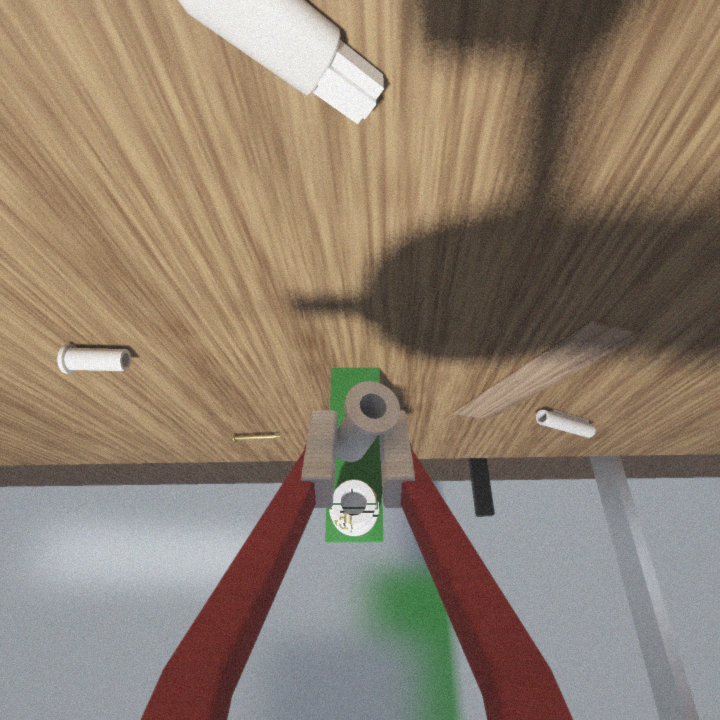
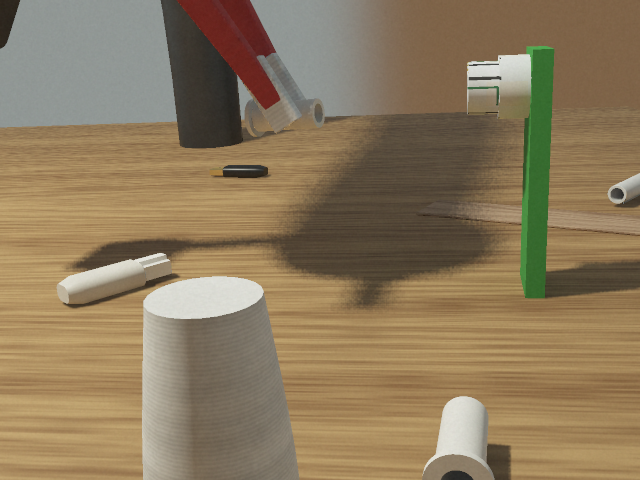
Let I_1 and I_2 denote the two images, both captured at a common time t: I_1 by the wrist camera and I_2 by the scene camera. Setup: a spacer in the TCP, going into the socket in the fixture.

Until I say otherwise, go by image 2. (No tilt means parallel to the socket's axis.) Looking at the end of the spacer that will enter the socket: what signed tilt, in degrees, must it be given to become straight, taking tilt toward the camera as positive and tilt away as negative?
-14°

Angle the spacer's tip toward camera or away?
away
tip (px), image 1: [349, 445]
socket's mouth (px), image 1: [353, 501]
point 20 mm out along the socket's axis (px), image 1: [353, 493]
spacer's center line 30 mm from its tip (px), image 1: [371, 408]
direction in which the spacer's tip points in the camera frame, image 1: [-0.24, 0.53, 0.81]
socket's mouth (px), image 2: [467, 88]
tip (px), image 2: [318, 113]
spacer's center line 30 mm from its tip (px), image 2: [257, 117]
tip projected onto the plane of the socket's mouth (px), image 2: [467, 109]
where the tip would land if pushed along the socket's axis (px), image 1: [352, 484]

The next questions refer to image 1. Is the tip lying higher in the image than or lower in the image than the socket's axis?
higher

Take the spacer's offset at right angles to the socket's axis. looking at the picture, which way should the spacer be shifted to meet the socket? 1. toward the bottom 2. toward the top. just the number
1
